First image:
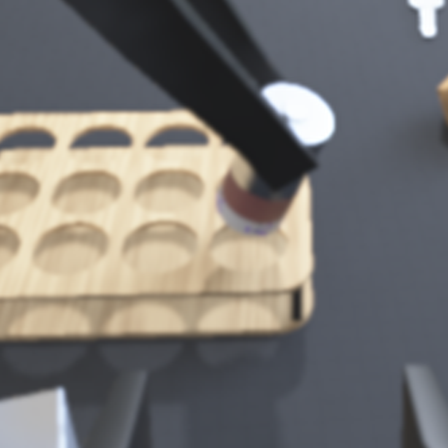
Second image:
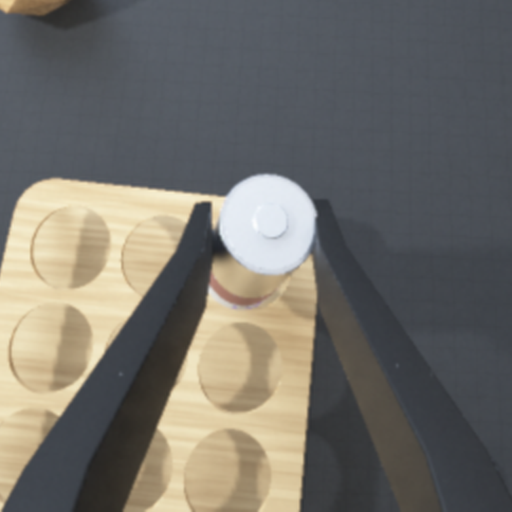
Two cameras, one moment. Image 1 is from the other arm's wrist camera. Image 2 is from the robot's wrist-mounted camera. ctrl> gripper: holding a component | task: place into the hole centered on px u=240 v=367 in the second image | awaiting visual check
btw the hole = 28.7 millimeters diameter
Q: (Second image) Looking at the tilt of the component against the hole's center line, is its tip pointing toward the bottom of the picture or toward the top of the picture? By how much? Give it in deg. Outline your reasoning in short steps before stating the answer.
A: Tip at x=241, y=267
50 mm back along its center line: x=270, y=221
If it were straight, that would be at x=230, y=291
The difference has a component of 68.3 px toward the top of the picture
At about 4.24 px/mm, that's 68.3 / 4.24 = 16.1 mm
Its tail end leans asin(16.1 / 50) = 19° that way, so its tip points toward the bottom of the picture
Answer: 19° down

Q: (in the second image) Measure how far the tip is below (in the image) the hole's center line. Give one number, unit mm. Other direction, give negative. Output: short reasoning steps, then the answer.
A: Tip at x=241, y=267, hole at x=240, y=367
Gap along the axis ≈ 14.2 mm
Pushed straight in, it lands at x=243, y=263
Its miss has a component of 104.9 px toward the top of the picture
Scale that way ≈ 3.12 px/mm
Offset = 104.9 / 3.12 = 33.6 mm
Answer: -33.6

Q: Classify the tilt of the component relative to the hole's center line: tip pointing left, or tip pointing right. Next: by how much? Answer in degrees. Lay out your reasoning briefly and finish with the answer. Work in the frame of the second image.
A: Tip at x=241, y=267
50 mm back along its center line: x=270, y=221
If it were straight, that would be at x=230, y=291
The difference has a component of 37.8 px right
At about 4.0 px/mm, that's 37.8 / 4.0 = 9.4 mm
Its tail end leans asin(9.4 / 50) = 11° that way, so its tip points left
Answer: 11° left

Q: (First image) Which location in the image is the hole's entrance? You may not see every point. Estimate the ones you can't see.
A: x=159, y=245

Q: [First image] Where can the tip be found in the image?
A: x=249, y=208

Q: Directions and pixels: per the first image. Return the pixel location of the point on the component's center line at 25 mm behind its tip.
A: x=271, y=163

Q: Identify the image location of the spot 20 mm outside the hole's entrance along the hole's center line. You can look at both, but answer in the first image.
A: x=153, y=203

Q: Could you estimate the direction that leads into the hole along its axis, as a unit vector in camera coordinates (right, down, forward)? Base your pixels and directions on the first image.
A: [0.00, 0.82, 0.57]

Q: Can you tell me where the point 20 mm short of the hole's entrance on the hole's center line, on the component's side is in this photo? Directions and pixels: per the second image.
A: x=236, y=387

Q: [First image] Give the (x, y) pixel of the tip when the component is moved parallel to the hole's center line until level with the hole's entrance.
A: x=251, y=237
